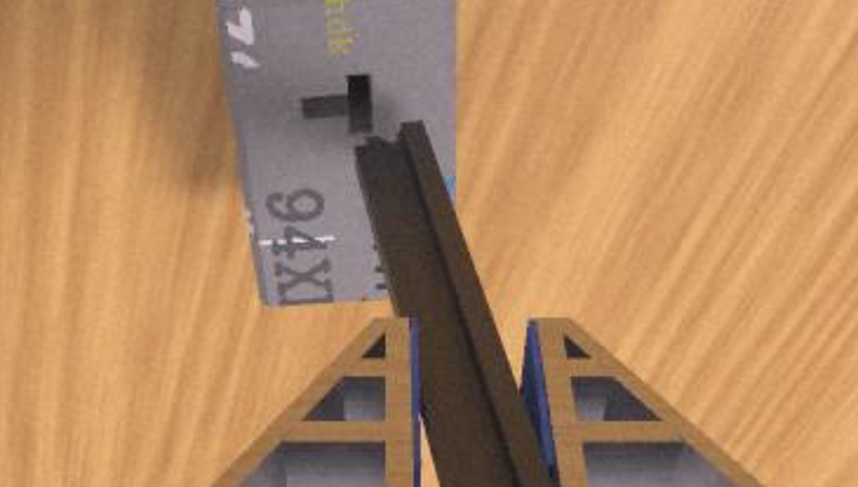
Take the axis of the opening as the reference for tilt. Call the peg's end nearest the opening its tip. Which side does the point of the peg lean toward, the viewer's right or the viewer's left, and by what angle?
The viewer's left, 5.8°
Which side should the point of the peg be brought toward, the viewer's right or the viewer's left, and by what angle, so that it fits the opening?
The viewer's right, 5.8°
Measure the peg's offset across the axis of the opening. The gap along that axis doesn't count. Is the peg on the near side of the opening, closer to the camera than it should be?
No
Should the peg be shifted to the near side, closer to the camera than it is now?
Yes
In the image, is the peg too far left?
No
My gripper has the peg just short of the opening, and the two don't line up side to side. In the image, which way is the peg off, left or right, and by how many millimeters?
Right, 7.4 mm
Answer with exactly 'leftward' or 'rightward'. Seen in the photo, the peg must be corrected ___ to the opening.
leftward
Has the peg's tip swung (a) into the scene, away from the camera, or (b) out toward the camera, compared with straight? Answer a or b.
a
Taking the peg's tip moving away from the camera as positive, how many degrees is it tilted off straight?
3.1°
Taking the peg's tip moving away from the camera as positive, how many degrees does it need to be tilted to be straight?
-3.1°
